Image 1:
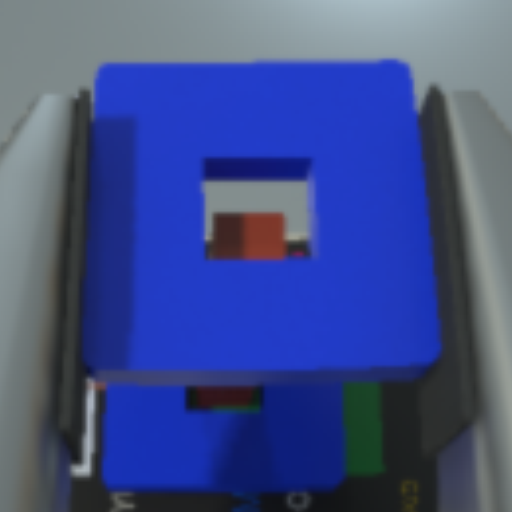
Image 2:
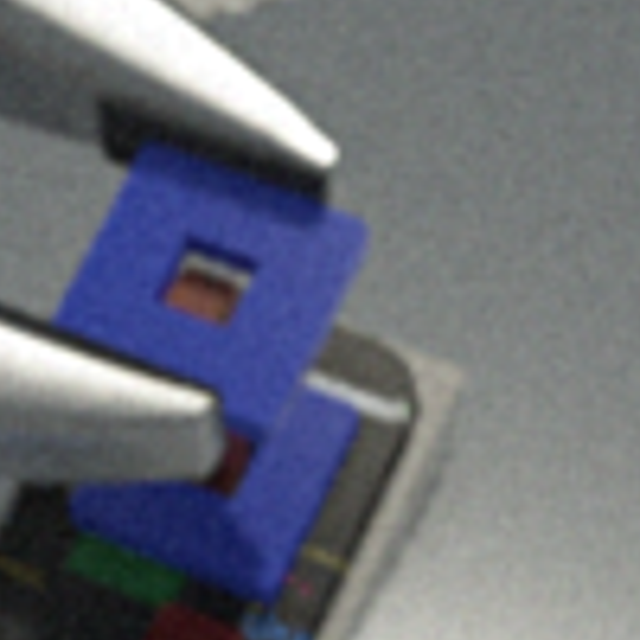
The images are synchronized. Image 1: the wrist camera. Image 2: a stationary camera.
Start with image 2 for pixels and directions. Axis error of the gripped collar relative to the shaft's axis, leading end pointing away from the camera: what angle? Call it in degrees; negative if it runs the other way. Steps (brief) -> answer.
If it were straight, the gripped collar would be seen about 28° from end-on
It's seen about 28° from end-on
Its tail end leans 28 - 28 = 0°
Final answer: 0
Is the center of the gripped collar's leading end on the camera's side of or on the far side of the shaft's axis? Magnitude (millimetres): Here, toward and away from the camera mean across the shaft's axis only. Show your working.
Image 2: leading end at [209, 301], shaft at [200, 293]
Image 1: leading end at [255, 229], shaft at [249, 244]
Let g be the gap along the axis, d the offset away from image 2's camera, and s the offset to the right in image 2
s ≈ 1.0 mm
In image 2 it looks -1.0 mm out along the axis: 0.47 g + 0.88 d = -1.0
In image 1 it looks 1.5 mm out along the axis: 0.37 g - 0.59 d + 0.72 s = 1.5
Solving: g = 0.2 mm, d = -1.2 mm
Final answer: 1.2 mm to the camera's side
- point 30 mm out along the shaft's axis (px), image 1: [277, 86]
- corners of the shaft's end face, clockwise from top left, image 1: [213, 212], [284, 211], [286, 277], [214, 278]
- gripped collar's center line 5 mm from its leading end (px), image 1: [259, 208]
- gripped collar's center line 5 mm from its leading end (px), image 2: [207, 281]
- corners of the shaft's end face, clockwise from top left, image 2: [186, 262], [236, 281], [213, 325], [164, 306]
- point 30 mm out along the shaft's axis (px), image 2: [188, 168]
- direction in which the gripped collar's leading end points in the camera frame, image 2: [0.12, 0.50, 0.86]
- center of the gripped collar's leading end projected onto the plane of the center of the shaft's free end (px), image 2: [209, 301]
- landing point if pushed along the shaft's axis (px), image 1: [255, 230]
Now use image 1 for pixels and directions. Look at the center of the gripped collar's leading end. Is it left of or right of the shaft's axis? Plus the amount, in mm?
0.3 mm right
